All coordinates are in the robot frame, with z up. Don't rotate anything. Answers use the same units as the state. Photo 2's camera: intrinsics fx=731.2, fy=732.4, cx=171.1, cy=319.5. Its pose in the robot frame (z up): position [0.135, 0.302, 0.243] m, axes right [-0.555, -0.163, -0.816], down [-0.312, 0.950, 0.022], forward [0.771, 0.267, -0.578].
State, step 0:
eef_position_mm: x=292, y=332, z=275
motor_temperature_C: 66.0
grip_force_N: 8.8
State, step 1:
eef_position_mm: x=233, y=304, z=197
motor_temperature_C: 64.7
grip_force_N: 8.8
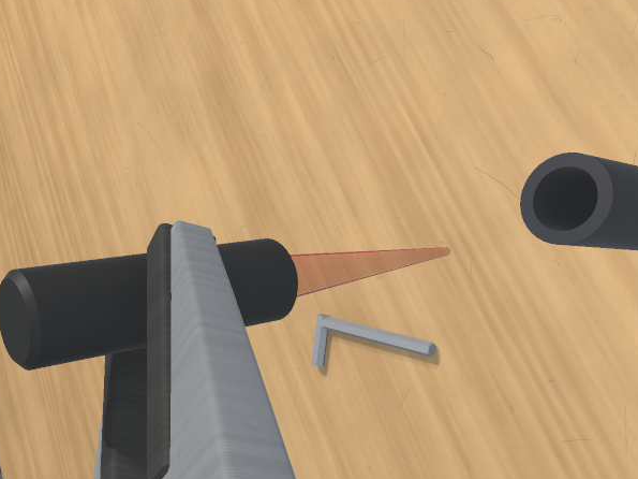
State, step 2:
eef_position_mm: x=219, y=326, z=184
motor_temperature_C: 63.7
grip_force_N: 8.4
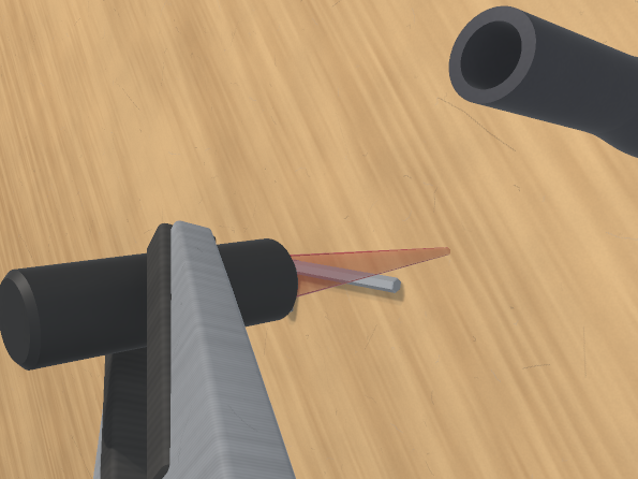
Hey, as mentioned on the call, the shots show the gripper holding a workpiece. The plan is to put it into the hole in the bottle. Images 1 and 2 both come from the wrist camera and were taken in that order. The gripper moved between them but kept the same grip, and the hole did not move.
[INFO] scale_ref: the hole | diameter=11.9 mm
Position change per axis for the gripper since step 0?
x=-73, y=-6, z=-91
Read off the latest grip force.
8.4 N
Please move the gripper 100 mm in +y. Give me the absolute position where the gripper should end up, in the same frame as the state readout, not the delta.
x=219, y=426, z=184
